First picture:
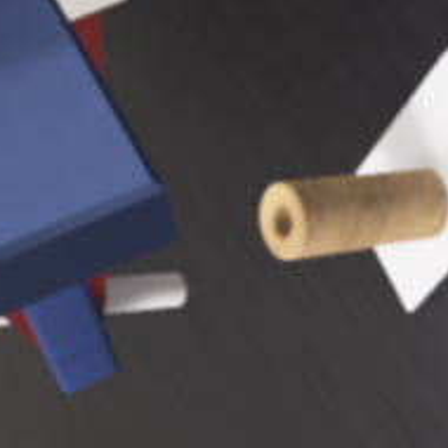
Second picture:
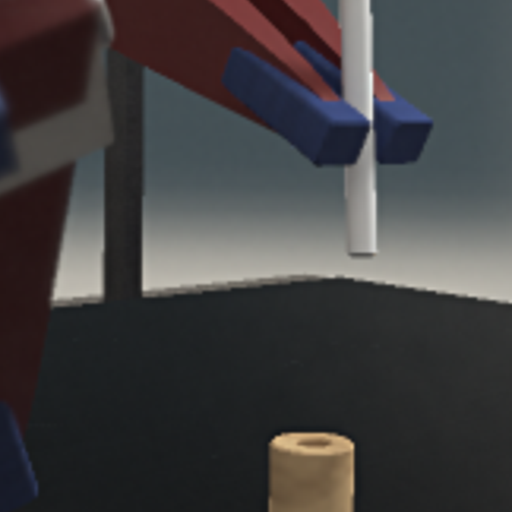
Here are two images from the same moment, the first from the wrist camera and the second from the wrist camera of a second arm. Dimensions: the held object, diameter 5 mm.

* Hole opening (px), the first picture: (281, 221)
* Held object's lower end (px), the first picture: (180, 288)
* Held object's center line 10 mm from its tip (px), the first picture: (123, 294)
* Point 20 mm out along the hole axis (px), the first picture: (180, 233)
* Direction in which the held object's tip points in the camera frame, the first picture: [0.73, -0.10, 0.68]
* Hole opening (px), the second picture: (312, 441)
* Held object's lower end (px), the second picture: (361, 257)
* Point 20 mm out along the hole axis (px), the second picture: (316, 318)
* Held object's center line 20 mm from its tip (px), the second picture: (358, 136)
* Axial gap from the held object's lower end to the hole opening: 28.5 mm
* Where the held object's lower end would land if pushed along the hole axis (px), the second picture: (356, 424)
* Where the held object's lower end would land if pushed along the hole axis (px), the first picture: (329, 265)
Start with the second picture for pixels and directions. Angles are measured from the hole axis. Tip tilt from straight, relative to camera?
4.3° toward the camera.
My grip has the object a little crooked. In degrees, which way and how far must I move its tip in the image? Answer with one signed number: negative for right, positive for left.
3.3°
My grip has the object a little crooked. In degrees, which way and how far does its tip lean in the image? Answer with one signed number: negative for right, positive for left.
-3.3°
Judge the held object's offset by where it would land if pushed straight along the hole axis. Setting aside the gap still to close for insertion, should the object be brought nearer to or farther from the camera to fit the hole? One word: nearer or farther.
nearer
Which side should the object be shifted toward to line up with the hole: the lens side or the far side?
the lens side
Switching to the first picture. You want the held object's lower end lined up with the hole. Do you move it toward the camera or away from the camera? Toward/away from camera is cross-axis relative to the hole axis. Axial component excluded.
Away
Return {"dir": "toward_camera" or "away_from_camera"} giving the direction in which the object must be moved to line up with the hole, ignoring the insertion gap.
{"dir": "away_from_camera"}
